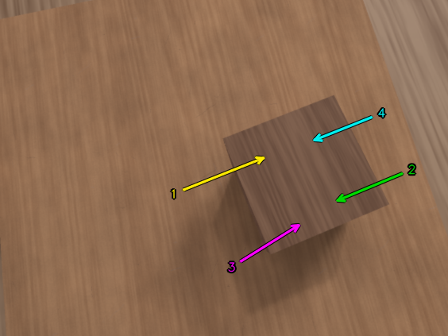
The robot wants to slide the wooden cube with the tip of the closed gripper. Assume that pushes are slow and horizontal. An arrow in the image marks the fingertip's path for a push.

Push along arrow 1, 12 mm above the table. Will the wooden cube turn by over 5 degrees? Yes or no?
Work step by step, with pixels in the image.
The push goes from [183, 189] to [263, 158].
In the image, it goes mostly right.
The center of mass is at [295, 183]. Projected to the push's height, it's at [291, 189].
The push's line passes above the center of mass.
Pushing right, above the center of mass, turns it clockwise.
Answer: Yes
